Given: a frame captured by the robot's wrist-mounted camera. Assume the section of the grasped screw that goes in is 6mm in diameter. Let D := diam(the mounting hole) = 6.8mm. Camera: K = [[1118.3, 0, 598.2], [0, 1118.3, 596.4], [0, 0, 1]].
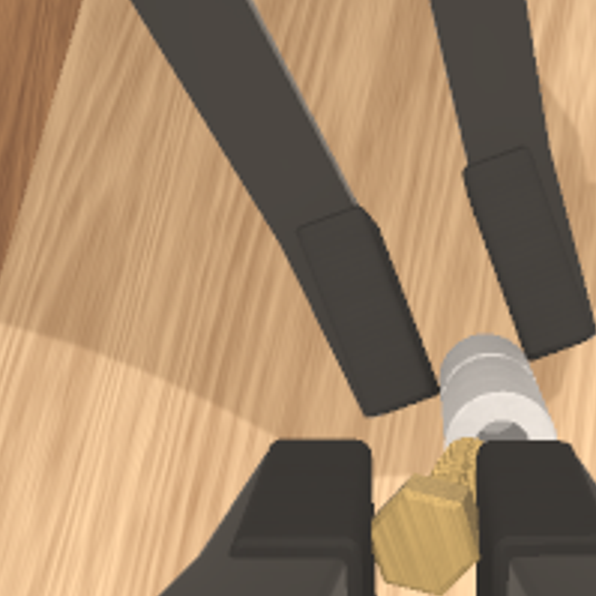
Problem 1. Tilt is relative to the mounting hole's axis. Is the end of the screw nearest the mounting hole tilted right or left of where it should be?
right

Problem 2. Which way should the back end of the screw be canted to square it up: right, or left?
It should be canted right.

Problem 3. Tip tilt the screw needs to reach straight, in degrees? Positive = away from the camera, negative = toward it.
-5.5°

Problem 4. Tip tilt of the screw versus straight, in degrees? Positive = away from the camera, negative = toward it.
+5.5°

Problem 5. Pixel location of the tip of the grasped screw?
(469, 461)

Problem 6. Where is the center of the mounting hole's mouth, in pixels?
(502, 448)

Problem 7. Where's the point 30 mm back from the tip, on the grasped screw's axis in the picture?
(423, 541)

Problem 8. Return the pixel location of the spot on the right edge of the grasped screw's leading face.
(493, 457)

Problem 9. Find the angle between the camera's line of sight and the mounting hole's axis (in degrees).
17.8°

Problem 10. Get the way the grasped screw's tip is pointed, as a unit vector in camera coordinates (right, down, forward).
[0.03, -0.36, 0.93]

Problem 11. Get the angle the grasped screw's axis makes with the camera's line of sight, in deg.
16.4°

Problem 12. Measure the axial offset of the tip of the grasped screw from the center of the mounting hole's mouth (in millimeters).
3.2 mm

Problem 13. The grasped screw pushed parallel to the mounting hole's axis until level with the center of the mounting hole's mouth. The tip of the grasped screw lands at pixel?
(467, 452)
